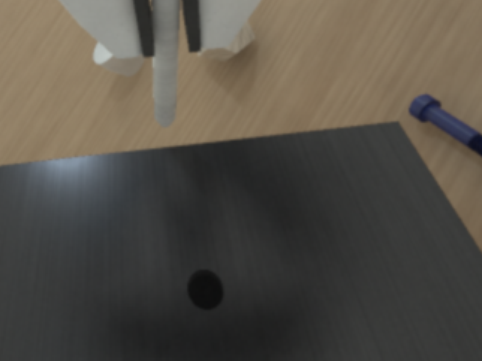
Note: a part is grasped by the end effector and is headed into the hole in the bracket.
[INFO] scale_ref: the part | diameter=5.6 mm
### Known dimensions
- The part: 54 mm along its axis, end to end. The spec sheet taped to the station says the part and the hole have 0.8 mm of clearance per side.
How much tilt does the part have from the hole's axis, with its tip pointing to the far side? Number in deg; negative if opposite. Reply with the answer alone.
4
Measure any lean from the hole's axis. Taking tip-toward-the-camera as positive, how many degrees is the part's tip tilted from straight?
-4 degrees
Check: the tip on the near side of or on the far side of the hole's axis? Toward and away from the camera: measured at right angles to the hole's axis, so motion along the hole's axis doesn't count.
far side
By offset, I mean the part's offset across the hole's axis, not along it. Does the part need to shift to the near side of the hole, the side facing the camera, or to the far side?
near
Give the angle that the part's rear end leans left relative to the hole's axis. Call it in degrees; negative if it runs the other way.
-5
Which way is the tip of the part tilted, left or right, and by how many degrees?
Left, 5 degrees
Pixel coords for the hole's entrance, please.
x=205, y=289
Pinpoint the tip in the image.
x=165, y=122
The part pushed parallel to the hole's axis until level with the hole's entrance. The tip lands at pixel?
x=166, y=131
